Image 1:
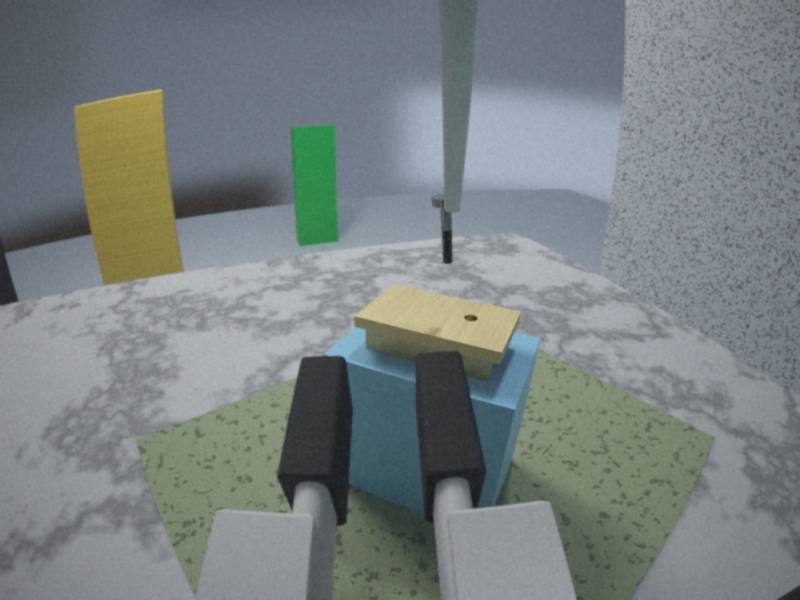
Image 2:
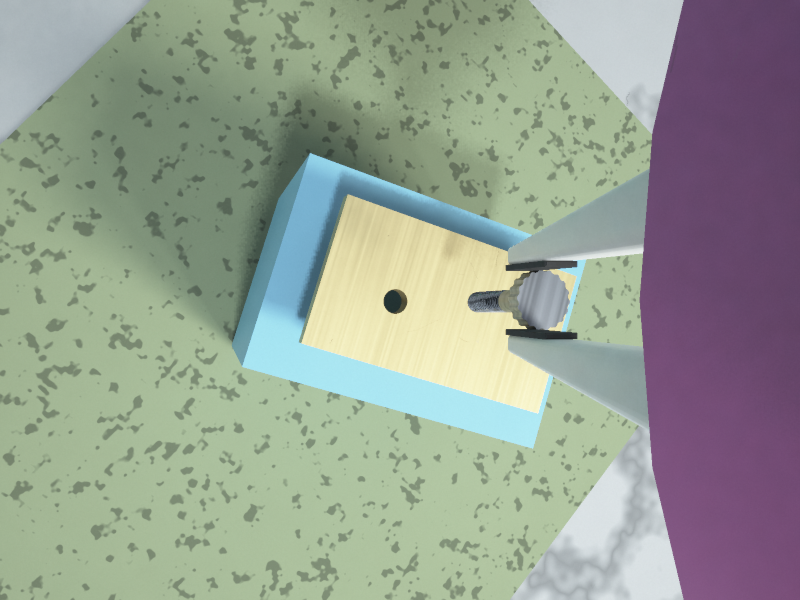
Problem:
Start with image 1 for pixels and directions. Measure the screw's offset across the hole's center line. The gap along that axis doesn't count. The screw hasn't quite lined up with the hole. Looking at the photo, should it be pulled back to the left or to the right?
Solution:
It should be pulled back to the right.
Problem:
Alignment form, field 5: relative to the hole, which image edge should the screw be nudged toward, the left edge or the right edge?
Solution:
Right edge
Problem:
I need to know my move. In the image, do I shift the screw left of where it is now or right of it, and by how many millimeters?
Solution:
Right of it, 10.2 mm
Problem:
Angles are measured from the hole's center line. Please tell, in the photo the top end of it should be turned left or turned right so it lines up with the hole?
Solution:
right
